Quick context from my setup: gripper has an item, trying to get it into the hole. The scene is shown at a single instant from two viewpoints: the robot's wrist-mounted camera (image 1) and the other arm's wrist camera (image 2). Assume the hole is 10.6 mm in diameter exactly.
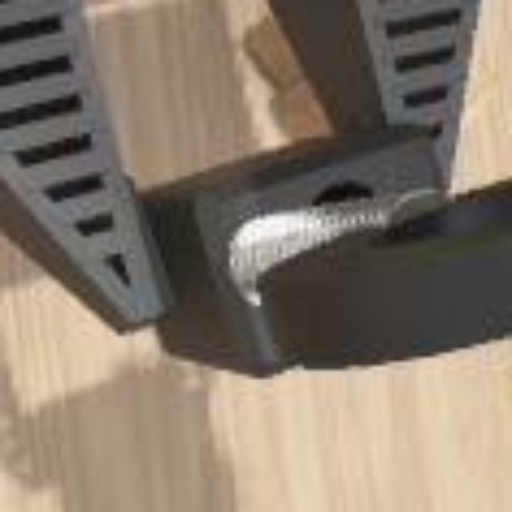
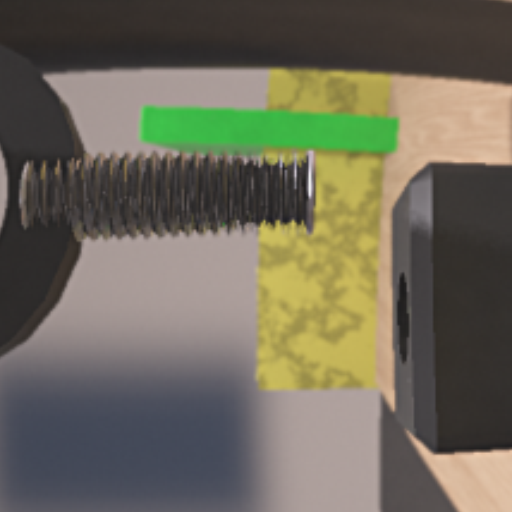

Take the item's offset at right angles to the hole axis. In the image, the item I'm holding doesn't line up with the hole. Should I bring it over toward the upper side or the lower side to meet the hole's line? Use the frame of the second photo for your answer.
lower

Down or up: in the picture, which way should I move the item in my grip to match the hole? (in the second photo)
down

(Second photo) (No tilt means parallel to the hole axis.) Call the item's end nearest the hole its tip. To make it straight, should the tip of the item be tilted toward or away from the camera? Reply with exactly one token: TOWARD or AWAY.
TOWARD

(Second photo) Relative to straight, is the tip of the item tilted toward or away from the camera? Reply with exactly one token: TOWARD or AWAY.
AWAY

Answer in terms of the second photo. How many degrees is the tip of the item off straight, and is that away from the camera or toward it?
2.8°, away from the camera
